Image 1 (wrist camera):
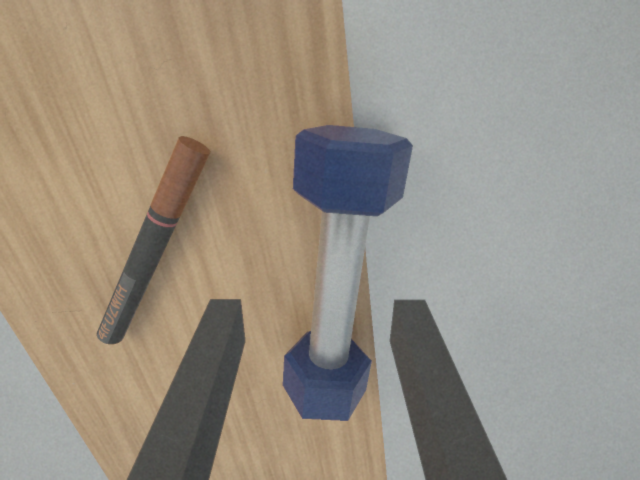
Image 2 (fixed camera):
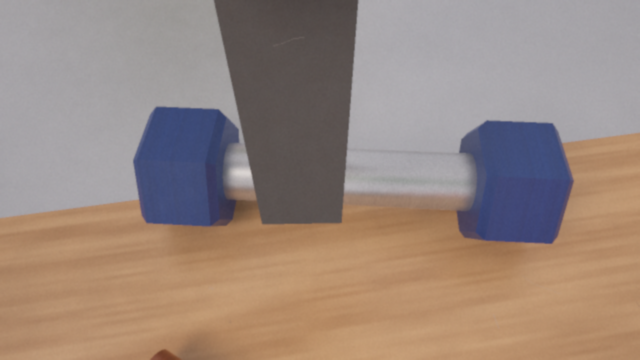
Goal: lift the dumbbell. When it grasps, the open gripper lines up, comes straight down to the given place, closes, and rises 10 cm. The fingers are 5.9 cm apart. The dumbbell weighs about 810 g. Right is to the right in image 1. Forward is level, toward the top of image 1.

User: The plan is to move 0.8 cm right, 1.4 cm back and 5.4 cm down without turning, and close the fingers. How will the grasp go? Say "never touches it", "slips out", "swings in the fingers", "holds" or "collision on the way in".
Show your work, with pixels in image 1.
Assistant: Open fingertips: [279, 278] and [386, 278]
Their height above the table: 2.1 cm
Way in: clear.
The fingers overlap it by 1.4 cm from their tips.
Width at the pads: 2.5 cm
Once gripped, the pads press on it head-on.
Weight: about 810 g
Center of mass: [337, 285], 0.3 cm horizontally from the middle of where it's gripped
The pads can hold that.
Answer: holds

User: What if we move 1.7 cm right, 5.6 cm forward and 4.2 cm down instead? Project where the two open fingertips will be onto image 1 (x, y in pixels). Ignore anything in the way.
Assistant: [289, 154] and [424, 154]

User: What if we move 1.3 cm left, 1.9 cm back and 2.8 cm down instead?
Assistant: [232, 314] and [352, 314]

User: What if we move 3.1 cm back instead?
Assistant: [250, 376] and [385, 376]
